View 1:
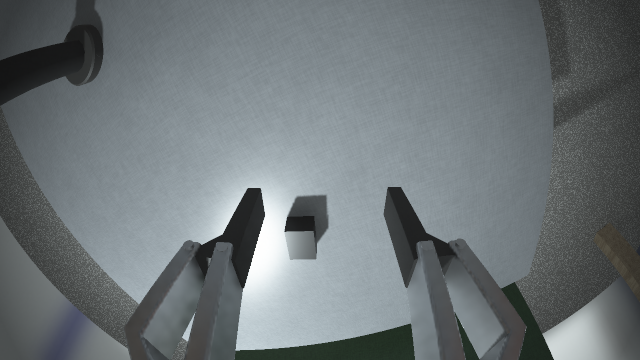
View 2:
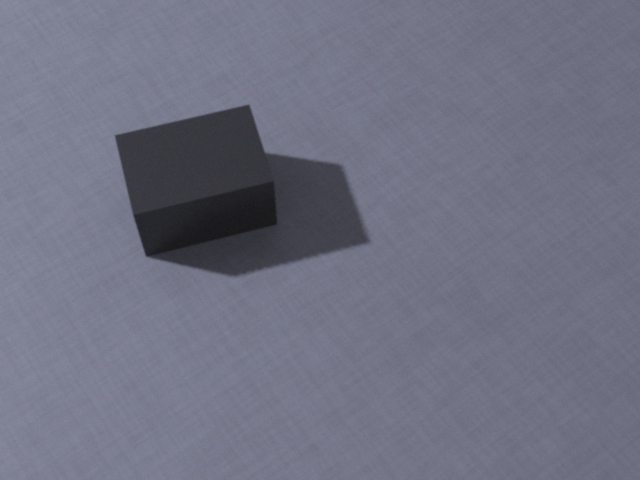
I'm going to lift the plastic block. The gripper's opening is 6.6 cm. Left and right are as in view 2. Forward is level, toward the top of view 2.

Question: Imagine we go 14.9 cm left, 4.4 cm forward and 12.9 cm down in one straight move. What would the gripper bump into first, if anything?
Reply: Nothing
